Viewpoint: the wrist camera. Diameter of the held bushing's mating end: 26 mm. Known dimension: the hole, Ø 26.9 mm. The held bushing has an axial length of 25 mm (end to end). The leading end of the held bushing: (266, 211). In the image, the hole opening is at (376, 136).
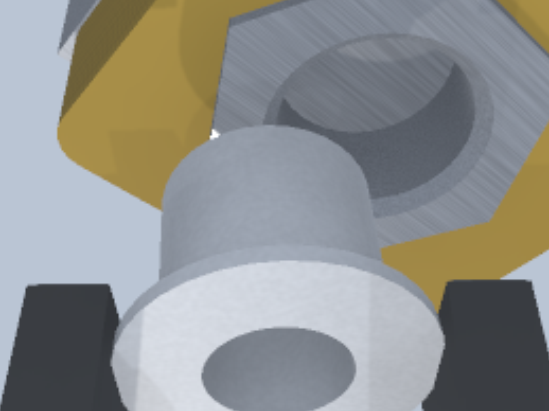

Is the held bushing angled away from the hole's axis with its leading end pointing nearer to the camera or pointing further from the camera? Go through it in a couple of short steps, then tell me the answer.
If it were straight, the held bushing would be seen about 45° from end-on
It's seen about 43° from end-on
Its rear end leans 45 - 43 = 2° nearer to the camera, so its leading end points further from the camera
Answer: further
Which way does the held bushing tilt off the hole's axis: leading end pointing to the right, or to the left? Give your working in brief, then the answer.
Leading end at (266, 211)
20 mm back along its center line: (275, 336)
If it were straight, that would be at (269, 340)
The difference has a component of 6.7 px to the right
At about 9.03 px/mm, that's 6.7 / 9.03 = 0.7 mm
Its rear end leans asin(0.7 / 20) = 2° that way, so its leading end points to the left
Answer: left
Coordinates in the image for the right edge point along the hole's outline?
(477, 125)
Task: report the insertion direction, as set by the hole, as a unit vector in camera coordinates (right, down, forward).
[-0.02, -0.81, 0.58]
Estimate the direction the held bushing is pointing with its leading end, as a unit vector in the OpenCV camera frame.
[-0.05, -0.79, 0.61]
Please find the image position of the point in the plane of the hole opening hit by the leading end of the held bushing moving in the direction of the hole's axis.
(264, 143)
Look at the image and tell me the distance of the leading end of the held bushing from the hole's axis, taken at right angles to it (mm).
15.1 mm
